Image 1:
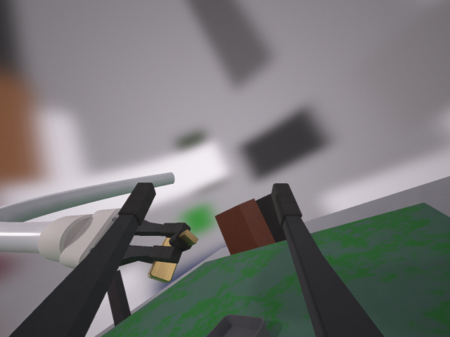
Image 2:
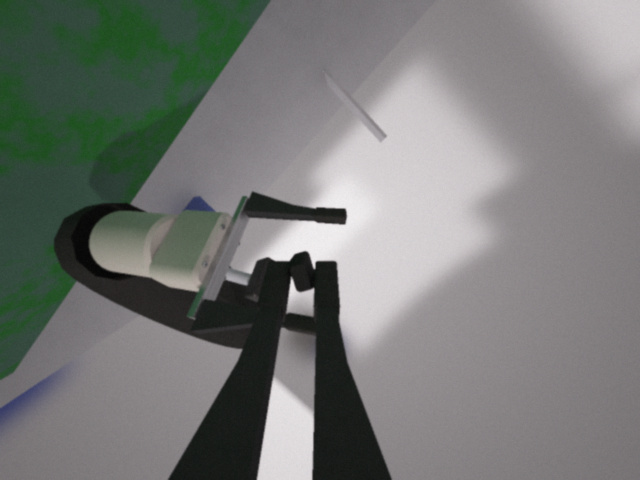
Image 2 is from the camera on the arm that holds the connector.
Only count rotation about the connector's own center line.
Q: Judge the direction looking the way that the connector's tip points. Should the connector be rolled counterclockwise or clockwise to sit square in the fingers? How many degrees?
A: Clockwise, 16°
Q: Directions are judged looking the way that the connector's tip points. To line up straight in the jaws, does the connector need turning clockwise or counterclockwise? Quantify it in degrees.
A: Clockwise, 16°
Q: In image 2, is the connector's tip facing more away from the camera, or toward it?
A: Away
